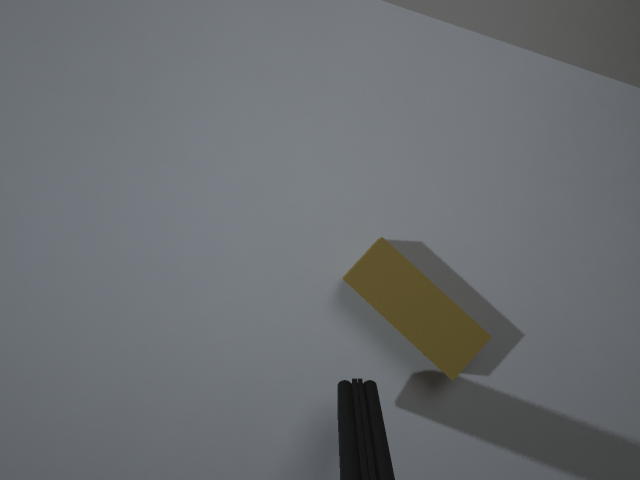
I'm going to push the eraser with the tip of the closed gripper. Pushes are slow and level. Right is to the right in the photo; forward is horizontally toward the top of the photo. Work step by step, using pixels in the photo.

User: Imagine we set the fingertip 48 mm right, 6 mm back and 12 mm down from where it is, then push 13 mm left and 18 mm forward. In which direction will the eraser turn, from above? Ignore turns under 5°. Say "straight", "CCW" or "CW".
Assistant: Center of mass: (413, 306)
Path: (481, 402) to (446, 353)
The line of the push goes through the center of mass.
That leaves almost no lever to turn it.
Answer: straight
